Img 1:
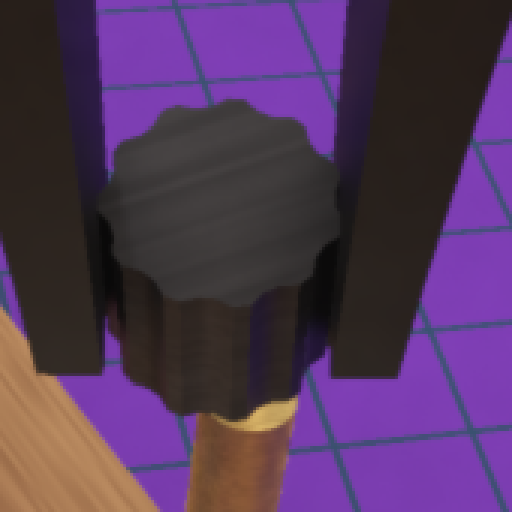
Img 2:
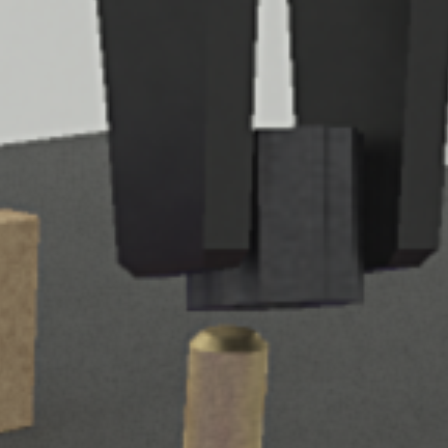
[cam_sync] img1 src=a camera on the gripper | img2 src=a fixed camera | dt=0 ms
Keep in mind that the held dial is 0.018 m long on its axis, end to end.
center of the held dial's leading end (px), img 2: [273, 306]
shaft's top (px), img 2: [230, 331]
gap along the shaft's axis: 3 mm

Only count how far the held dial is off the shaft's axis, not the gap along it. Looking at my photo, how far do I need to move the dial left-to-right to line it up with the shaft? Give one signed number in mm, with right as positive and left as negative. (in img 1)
+3 mm
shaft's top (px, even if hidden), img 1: [250, 382]
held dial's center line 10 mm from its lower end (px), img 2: [273, 211]

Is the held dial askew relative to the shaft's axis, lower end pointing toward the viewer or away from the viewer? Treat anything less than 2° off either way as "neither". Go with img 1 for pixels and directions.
away

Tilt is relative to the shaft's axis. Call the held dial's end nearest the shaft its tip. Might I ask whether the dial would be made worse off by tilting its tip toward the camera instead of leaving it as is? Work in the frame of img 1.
No
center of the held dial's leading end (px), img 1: [219, 324]
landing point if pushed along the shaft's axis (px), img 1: [216, 351]
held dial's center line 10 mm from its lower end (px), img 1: [220, 257]
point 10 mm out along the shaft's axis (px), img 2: [236, 239]
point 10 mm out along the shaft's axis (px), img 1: [264, 294]
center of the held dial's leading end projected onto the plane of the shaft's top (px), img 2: [271, 335]

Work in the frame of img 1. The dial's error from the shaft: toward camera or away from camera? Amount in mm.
Away from camera, 3 mm.
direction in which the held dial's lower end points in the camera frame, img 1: [0.00, 0.36, 0.93]
